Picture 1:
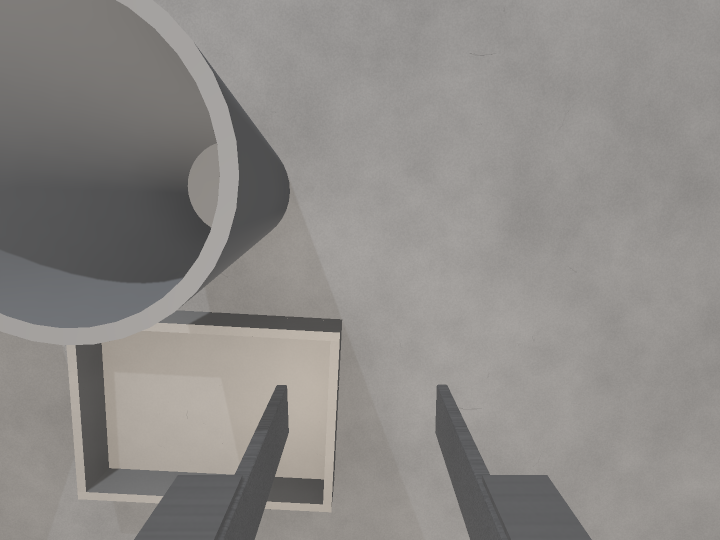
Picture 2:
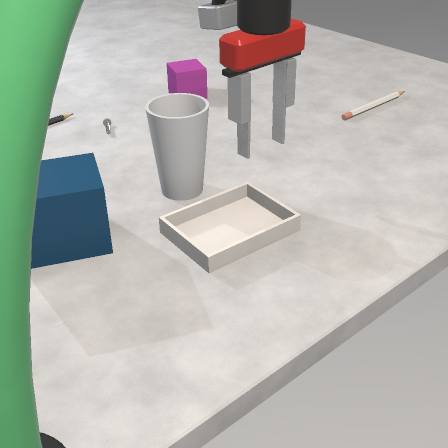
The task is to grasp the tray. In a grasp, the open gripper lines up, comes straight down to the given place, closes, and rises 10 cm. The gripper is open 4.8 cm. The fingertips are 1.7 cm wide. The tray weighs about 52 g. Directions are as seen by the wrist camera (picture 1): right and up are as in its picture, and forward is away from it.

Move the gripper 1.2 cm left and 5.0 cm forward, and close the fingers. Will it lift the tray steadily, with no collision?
Yes

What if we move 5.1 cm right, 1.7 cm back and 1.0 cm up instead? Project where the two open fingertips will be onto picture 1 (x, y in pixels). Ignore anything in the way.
(458, 393) and (629, 393)

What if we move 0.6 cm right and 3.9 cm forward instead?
(320, 374) and (432, 374)

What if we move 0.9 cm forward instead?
(293, 399) and (430, 399)

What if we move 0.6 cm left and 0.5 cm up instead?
(270, 393) and (416, 392)

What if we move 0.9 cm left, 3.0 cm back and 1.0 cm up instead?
(228, 411) and (421, 411)
